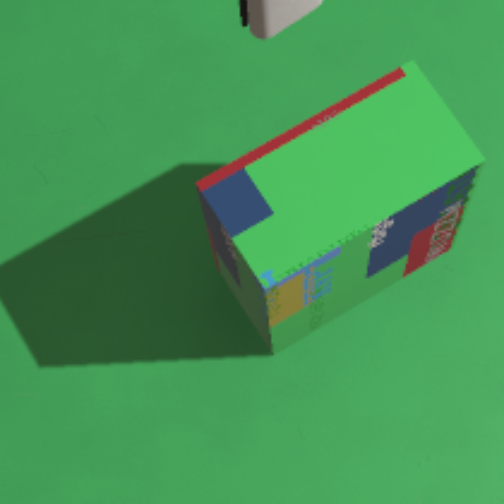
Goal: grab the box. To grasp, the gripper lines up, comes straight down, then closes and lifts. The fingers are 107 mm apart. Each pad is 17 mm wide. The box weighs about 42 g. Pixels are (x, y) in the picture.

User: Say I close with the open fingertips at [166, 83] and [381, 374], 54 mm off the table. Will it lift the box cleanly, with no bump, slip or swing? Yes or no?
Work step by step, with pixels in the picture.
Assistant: Way in: clear.
The fingers overlap it by 10 mm from their tips.
Width at the pads: 37 mm
Once gripped, the pads press on it head-on.
Weight: about 42 g
Center of mass: [337, 218], 23 mm horizontally from the middle of where it's gripped
The pads can hold that.
Answer: Yes
